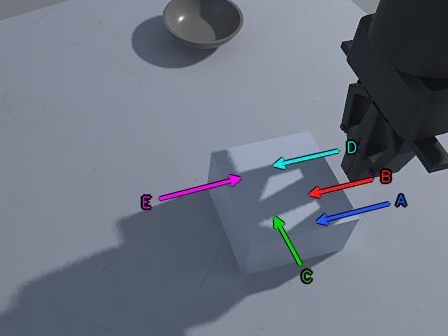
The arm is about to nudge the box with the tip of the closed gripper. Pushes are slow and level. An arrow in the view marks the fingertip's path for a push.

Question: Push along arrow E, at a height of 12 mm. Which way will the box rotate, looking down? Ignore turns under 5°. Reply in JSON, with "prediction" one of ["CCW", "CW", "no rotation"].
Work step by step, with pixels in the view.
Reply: The push goes from (160, 198) to (238, 178).
In the view, it goes mostly right.
The center of mass is at (277, 200). Projected to the push's height, it's at (274, 208).
The push's line passes above the center of mass.
Pushing right, above the center of mass, turns it clockwise.
Answer: {"prediction": "CW"}
